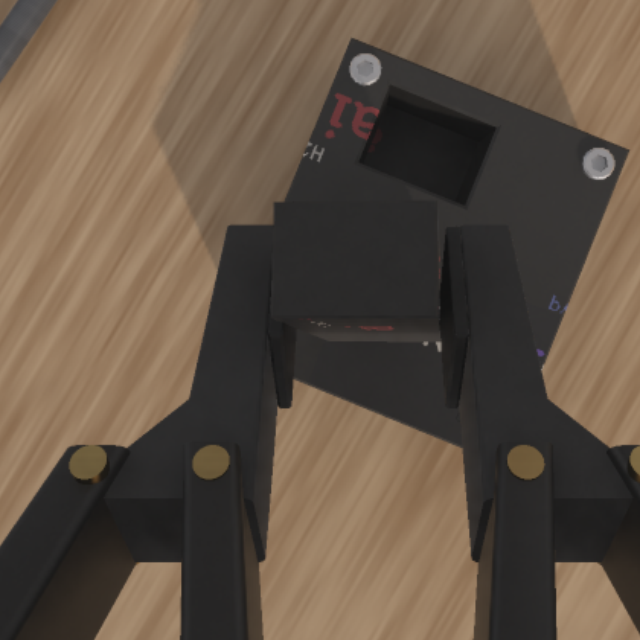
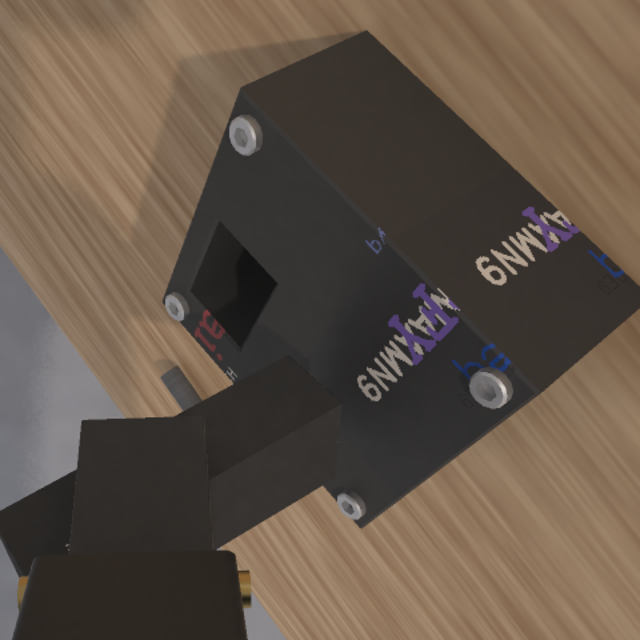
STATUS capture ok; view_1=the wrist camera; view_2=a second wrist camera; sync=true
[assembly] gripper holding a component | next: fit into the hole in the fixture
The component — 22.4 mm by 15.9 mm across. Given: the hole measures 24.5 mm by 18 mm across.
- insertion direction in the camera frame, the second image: [0.76, -0.51, 0.41]
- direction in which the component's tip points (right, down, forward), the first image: [0.08, 0.20, 0.98]
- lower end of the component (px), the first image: (385, 302)
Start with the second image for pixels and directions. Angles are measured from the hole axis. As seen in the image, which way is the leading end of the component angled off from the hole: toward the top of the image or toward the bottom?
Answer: bottom
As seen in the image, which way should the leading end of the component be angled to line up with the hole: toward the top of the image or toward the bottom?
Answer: top
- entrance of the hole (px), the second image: (228, 288)
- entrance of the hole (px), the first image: (427, 144)
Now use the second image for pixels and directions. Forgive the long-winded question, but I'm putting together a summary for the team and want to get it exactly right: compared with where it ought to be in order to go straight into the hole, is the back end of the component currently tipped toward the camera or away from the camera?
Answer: Away
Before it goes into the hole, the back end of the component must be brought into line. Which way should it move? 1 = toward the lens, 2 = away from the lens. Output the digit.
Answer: 1
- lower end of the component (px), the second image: (313, 417)
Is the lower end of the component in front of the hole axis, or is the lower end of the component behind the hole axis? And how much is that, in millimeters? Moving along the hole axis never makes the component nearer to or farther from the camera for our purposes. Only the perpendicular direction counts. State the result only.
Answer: 12 mm in front
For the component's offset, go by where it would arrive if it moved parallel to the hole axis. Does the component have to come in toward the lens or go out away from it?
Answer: out
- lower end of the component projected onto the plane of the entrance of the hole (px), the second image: (341, 396)
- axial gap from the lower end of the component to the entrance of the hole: 9 mm
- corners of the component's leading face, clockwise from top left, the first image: (331, 263), (440, 262), (441, 341), (330, 341)
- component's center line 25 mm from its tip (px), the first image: (376, 289)
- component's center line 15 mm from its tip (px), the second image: (250, 453)
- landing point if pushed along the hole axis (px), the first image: (384, 299)
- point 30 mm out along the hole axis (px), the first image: (438, 128)
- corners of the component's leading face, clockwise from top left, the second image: (288, 354), (343, 402), (336, 477), (287, 429)
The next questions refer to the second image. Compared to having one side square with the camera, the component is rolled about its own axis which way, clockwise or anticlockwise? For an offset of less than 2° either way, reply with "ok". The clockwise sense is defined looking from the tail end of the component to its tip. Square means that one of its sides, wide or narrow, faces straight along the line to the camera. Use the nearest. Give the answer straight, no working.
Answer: anticlockwise
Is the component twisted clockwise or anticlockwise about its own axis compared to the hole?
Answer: anticlockwise
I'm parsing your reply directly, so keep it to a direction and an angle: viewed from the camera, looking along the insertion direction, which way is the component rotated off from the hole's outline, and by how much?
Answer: counterclockwise 22°
